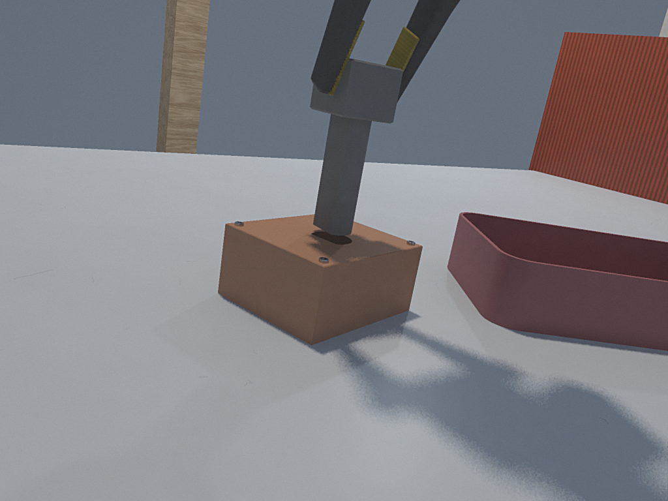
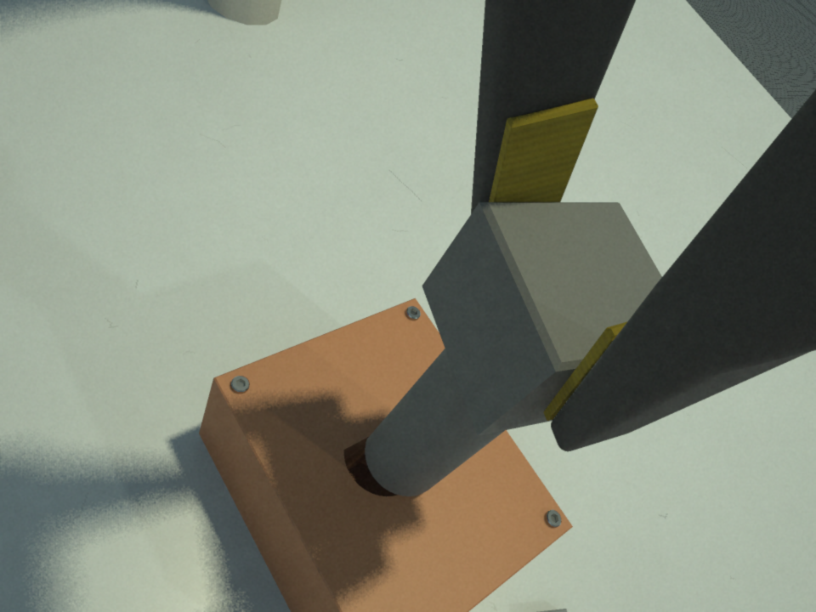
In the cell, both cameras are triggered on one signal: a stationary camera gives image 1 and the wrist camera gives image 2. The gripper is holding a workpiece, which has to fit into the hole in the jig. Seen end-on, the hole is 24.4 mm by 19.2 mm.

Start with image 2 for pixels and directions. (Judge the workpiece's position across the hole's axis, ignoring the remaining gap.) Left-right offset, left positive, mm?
-5.2 mm
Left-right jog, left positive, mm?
5.2 mm
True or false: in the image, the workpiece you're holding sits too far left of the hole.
False
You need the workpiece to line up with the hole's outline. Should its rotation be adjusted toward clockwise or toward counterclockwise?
It should be adjusted toward counterclockwise.
